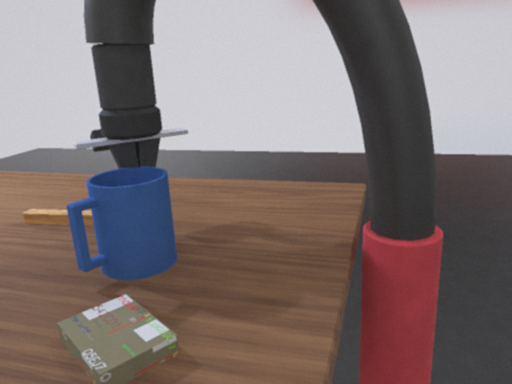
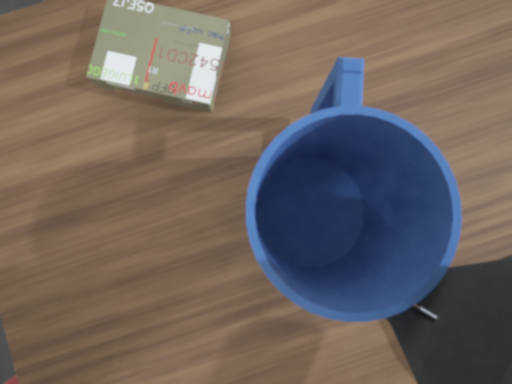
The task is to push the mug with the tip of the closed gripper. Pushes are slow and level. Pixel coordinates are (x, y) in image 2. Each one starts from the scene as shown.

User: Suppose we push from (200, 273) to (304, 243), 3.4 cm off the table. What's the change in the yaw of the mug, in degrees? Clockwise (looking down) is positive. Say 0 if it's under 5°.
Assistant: -21

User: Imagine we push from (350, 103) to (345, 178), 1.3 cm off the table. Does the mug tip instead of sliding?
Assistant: No

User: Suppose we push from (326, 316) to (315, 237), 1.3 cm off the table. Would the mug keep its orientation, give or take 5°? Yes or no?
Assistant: Yes
